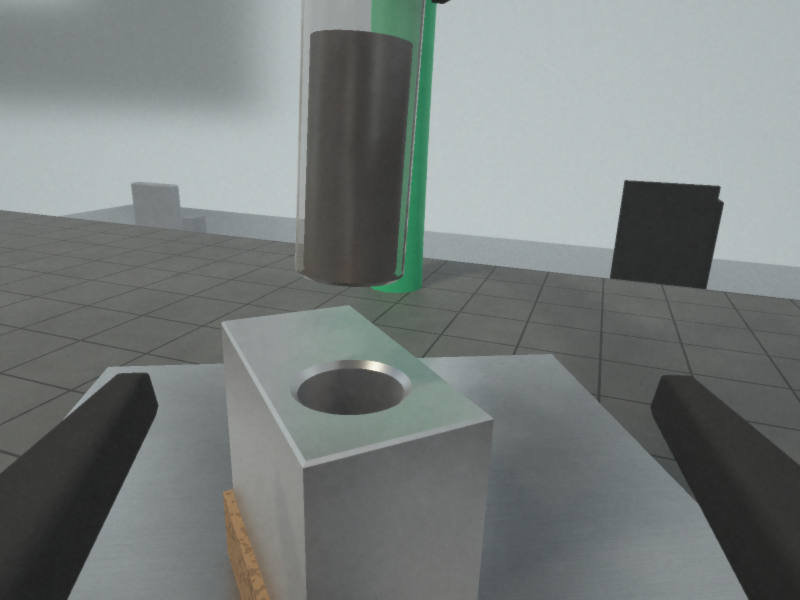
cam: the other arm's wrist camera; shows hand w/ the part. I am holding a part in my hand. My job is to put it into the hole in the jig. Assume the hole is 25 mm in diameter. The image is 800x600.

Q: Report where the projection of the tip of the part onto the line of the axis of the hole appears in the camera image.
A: (351,275)
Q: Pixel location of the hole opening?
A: (351,384)
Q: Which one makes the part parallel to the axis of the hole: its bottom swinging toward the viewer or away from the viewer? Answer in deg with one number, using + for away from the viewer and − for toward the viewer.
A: 2
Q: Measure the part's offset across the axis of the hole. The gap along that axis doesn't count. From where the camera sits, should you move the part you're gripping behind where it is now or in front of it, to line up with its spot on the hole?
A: In front
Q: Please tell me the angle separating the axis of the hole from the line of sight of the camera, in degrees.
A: 63
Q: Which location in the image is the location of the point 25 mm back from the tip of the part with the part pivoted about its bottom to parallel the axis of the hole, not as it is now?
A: (349,157)
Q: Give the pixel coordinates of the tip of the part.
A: (349,274)
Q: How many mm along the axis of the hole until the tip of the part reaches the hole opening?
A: 26.4 mm
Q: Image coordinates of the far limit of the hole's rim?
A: (351,362)
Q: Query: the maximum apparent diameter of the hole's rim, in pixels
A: 107
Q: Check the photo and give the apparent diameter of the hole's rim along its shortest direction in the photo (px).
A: 49
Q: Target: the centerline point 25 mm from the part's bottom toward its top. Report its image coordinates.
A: (355,157)
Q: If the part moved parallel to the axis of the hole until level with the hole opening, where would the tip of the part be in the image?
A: (349,383)
